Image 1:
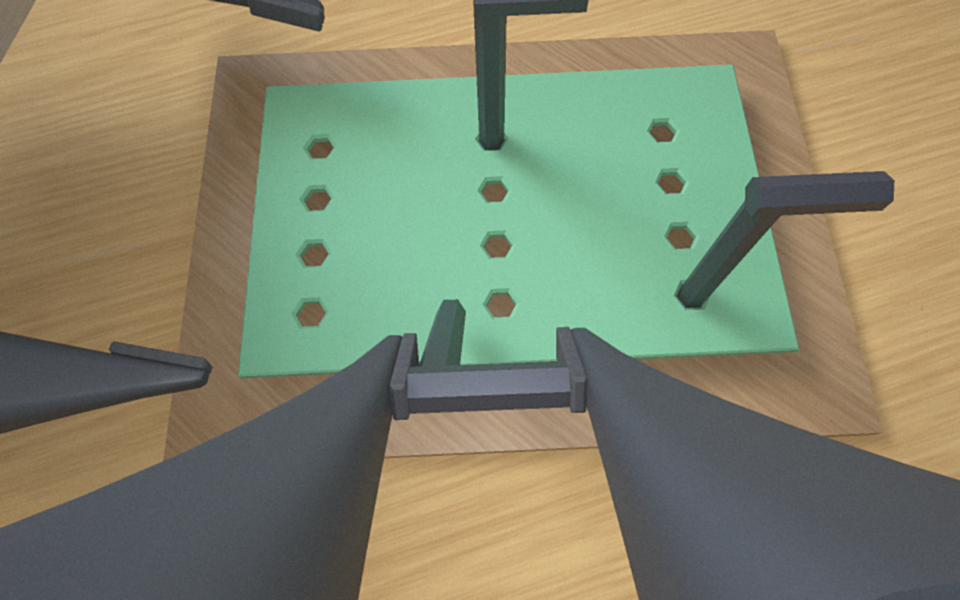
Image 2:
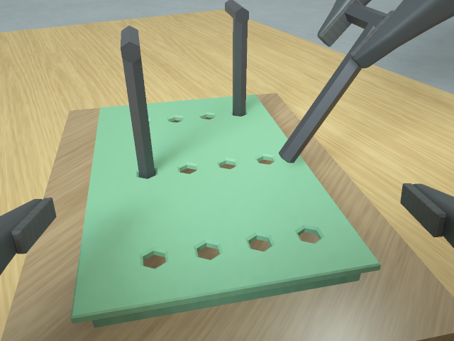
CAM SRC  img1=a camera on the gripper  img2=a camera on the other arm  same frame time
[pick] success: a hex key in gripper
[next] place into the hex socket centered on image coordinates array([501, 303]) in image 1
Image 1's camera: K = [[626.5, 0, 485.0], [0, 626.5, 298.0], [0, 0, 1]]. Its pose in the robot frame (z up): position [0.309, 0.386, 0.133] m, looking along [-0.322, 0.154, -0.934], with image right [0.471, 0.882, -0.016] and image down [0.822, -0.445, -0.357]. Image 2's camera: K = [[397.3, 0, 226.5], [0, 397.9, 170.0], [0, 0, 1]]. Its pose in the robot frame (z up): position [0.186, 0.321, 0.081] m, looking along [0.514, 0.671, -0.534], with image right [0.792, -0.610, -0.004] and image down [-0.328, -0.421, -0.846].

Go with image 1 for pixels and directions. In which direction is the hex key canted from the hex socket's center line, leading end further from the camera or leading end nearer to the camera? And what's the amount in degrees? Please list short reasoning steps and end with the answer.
Leading end at (451, 311)
50 mm back along its center line: (432, 395)
If it were straight, that would be at (424, 176)
The difference has a component of 196.2 px nearer to the camera
At about 7.53 px/mm, that's 196.2 / 7.53 = 26.1 mm
Its upper end leans asin(26.1 / 50) = 31° that way, so its leading end points further from the camera
Final answer: Further, 31 degrees
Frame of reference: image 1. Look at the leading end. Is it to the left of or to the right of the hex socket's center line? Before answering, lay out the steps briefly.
Leading end at (451, 311), hex socket at (501, 303)
Gap along the axis ≈ 5.5 mm
Pushed straight in, it lands at (453, 320)
Its miss has a component of 49.3 px to the left
Scale that way ≈ 4.8 px/mm
Offset = 49.3 / 4.8 = 10.3 mm
Final answer: Left
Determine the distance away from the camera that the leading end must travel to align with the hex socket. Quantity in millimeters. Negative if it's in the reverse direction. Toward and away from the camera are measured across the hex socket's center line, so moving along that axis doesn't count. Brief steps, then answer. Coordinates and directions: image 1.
Image 1: leading end at (451, 311), hex socket at (501, 303)
Image 2: leading end at (285, 158), hex socket at (265, 158)
Let g be the gap along the axis, d the offset away from image 1's camera, and s the offset to the right in image 1
s ≈ -10.3 mm
In image 1 it looks -1.8 mm out along the axis: 0.35 g + 0.93 d + 0.11 s = -1.8
In image 2 it looks 0.4 mm out along the axis: 0.86 g - 0.18 d + 0.47 s = 0.4
Solving: g = 5.5 mm, d = -2.8 mm
Final answer: 2.8
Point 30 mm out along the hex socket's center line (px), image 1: (502, 240)
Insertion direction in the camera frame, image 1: [0.02, 0.36, 0.93]
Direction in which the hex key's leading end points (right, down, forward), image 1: [-0.01, -0.18, 0.98]
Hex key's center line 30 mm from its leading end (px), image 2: (342, 78)
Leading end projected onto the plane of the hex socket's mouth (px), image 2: (284, 173)
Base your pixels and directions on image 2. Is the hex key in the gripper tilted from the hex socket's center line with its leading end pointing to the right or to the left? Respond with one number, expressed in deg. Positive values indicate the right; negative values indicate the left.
-29
